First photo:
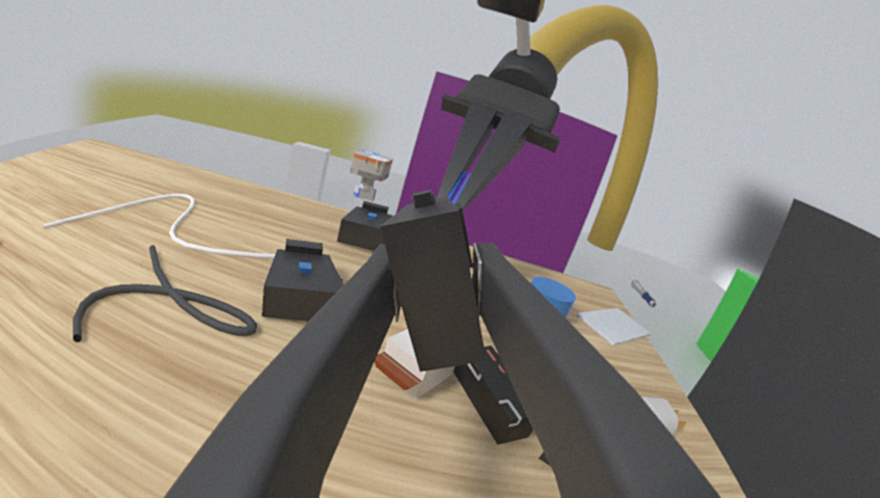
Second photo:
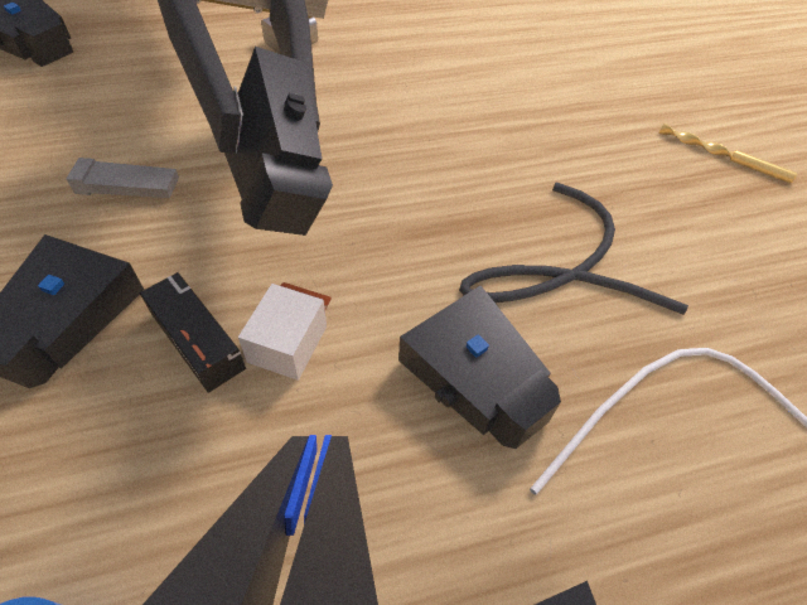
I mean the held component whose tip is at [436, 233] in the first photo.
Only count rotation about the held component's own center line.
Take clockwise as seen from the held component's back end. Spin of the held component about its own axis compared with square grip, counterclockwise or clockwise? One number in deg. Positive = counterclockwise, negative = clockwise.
+11
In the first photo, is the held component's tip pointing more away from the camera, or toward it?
away
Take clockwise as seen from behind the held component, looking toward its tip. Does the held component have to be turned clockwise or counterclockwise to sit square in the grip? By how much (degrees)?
clockwise, 11°
